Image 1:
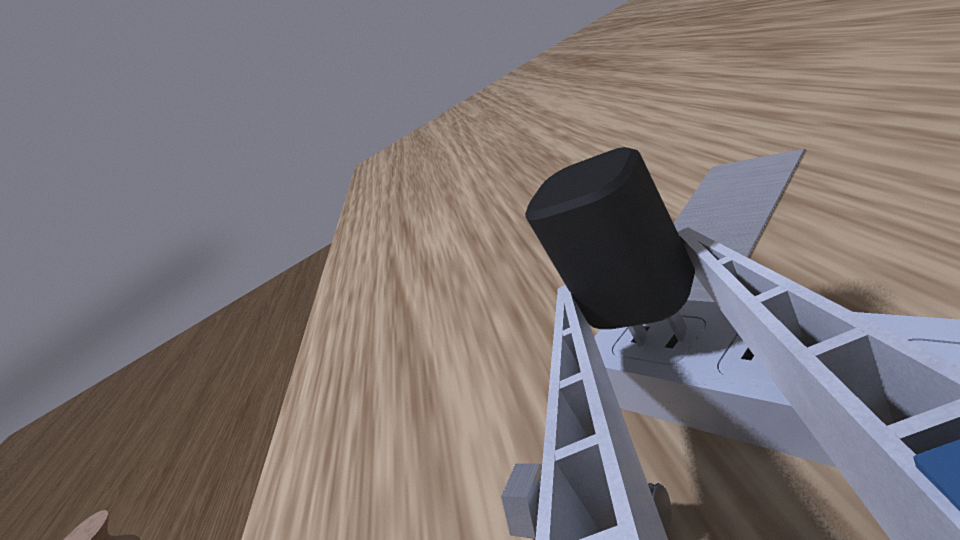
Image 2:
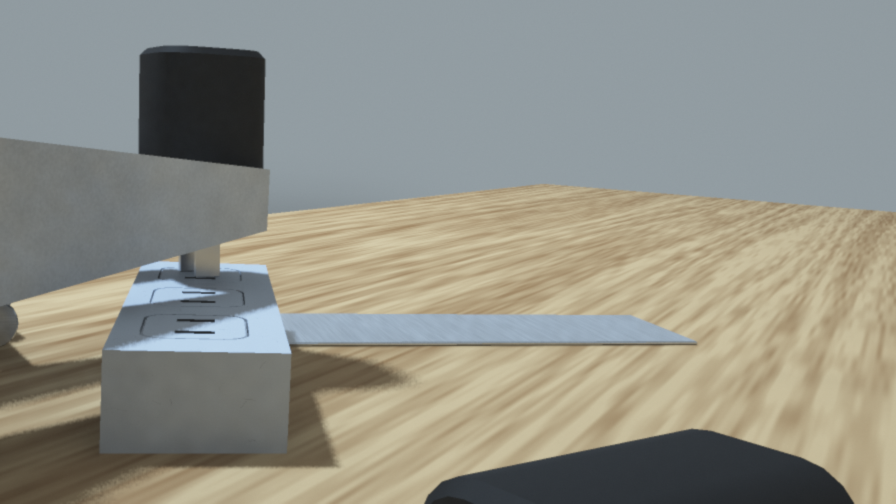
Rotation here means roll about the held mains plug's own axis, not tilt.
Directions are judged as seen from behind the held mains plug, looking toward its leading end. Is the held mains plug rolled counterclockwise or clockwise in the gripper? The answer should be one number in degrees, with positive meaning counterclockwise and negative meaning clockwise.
-28
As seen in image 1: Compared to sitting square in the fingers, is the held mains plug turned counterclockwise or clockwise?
clockwise
